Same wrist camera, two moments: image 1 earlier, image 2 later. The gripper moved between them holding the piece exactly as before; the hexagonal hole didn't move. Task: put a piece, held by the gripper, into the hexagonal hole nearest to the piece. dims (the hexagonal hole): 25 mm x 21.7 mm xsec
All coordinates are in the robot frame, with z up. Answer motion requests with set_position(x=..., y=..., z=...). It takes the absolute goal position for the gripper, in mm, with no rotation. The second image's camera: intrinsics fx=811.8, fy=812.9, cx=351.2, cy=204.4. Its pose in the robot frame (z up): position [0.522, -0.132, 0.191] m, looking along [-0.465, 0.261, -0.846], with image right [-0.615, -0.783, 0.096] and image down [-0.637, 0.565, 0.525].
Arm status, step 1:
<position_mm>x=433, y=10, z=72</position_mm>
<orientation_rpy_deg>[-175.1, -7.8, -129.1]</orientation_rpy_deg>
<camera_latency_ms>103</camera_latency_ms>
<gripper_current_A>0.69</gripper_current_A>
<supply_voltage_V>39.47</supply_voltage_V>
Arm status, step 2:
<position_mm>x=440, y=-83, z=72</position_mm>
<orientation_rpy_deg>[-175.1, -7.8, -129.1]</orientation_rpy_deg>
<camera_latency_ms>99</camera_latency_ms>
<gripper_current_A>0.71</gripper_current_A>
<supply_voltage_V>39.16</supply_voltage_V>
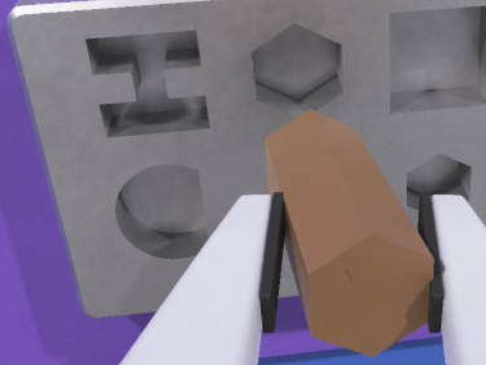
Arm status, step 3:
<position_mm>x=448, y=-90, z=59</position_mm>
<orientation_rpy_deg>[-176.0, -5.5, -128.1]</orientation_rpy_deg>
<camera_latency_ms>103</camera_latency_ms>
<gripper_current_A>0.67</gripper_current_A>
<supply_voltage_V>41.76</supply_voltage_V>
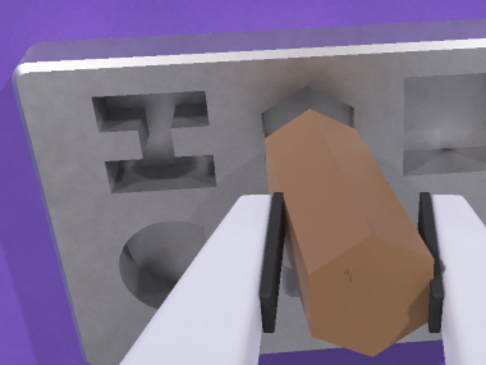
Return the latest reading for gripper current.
0.67 A
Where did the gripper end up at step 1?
x=433, y=10, z=72
